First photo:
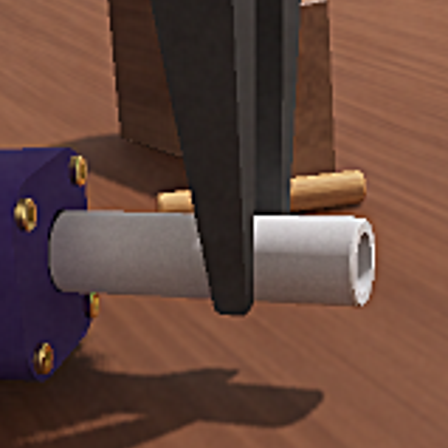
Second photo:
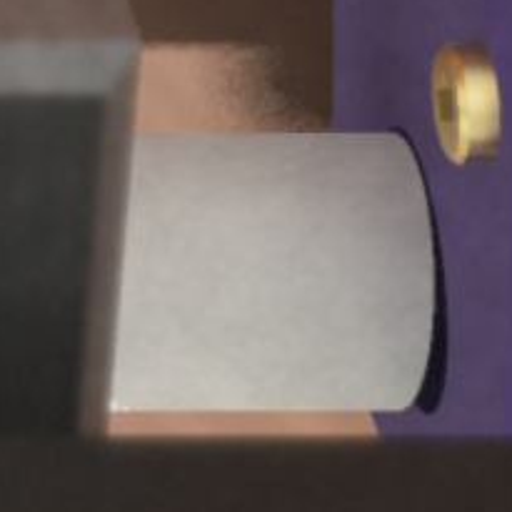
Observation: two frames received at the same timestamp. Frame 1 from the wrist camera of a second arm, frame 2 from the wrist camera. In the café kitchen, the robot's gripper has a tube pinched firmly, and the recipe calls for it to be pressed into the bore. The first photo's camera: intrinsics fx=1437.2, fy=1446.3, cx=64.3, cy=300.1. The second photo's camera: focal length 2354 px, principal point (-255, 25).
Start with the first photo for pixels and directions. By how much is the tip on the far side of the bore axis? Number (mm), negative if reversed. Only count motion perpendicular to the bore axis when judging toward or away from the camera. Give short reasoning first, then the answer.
The first photo: tip at (67, 251), bore at (62, 251)
The second photo: tip at (393, 270), bore at (410, 269)
Let g be the gap along the axis, d the offset away from the first photo's camera, and s the offset downward in the first photo
s ≈ 0.0 mm
In the first photo it looks 0.9 mm out along the axis: 0.94 g + 0.35 d = 0.9
In the second photo it looks 0.0 mm across the axis (down is positive): 0.61 d - 0.79 s = 0.0
Solving: g = 1.0 mm, d = 0.0 mm
Final answer: 0.0

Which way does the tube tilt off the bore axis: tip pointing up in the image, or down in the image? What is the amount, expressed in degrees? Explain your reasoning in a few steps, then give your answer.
Tip at (67, 251)
50 mm back along its center line: (323, 261)
If it were straight, that would be at (330, 253)
The difference has a component of 7.5 px down in the image
At about 5.7 px/mm, that's 7.5 / 5.7 = 1.3 mm
Its back end leans asin(1.3 / 50) = 1° that way, so its tip points up in the image
Final answer: Up, 1 degree
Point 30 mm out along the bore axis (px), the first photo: (215, 252)
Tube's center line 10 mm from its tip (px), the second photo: (215, 270)
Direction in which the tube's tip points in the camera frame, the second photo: [1.00, 0.00, 0.00]
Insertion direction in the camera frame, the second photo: [0.99, -0.09, -0.05]
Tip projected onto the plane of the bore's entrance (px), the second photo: (410, 268)
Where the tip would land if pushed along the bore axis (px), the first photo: (62, 251)
